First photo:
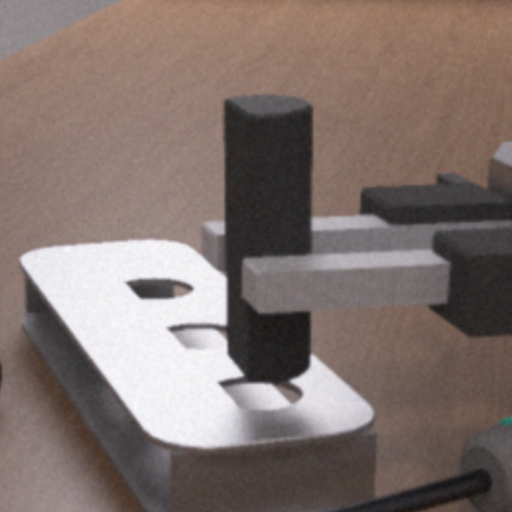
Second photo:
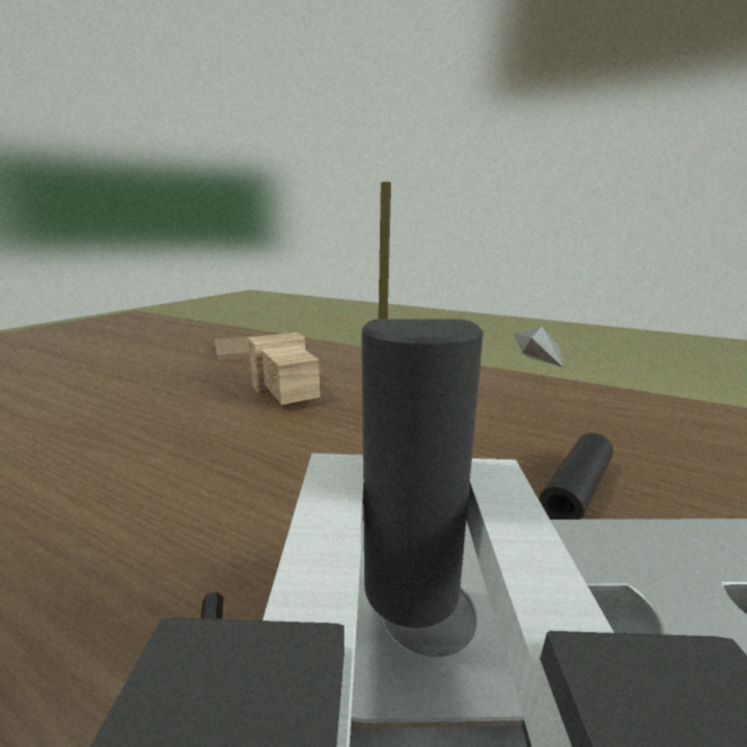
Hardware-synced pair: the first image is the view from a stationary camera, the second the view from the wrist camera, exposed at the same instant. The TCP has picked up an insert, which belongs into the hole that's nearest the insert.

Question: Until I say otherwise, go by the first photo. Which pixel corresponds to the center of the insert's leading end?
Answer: (263,368)
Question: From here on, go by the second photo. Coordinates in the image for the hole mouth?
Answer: (428,608)
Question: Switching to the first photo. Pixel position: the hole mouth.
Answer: (254,392)
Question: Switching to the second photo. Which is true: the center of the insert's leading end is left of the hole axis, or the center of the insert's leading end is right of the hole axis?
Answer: left
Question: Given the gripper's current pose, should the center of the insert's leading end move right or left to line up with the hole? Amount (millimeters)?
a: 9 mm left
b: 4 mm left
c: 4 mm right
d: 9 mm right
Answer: c
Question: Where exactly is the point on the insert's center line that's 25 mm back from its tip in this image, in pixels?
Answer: (415,497)
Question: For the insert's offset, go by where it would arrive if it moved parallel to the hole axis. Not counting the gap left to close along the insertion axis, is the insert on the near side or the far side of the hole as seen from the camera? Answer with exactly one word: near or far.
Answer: near
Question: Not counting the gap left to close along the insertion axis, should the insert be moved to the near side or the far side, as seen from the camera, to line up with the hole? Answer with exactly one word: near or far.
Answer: far
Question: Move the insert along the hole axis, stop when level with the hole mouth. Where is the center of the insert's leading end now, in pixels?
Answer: (410,610)
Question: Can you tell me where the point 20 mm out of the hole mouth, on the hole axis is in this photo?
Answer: (433,544)
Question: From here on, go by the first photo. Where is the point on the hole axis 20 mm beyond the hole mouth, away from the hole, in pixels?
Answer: (256,312)
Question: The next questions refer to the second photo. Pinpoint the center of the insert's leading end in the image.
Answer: (411,586)
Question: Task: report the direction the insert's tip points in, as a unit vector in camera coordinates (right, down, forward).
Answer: [0.00, 0.95, 0.32]
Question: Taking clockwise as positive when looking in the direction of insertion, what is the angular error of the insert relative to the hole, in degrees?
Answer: 2°
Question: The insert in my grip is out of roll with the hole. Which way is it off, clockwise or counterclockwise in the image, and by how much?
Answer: Clockwise, by 2°.
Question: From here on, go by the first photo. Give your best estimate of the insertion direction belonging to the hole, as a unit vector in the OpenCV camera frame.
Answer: [0.01, 0.95, 0.32]
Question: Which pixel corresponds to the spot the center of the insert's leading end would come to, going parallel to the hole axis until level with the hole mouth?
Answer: (262,398)
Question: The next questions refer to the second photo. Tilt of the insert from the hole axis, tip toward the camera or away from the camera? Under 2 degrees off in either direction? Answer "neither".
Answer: neither
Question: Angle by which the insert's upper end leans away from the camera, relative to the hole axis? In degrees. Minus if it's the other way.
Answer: 1
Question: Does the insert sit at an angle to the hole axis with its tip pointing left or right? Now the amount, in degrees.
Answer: 1 degree right
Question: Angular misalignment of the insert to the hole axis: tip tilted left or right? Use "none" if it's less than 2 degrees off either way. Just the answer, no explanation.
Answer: none
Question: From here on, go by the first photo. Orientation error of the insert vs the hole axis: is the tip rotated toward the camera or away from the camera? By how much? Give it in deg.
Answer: 1 degree away
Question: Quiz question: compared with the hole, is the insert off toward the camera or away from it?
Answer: Toward it
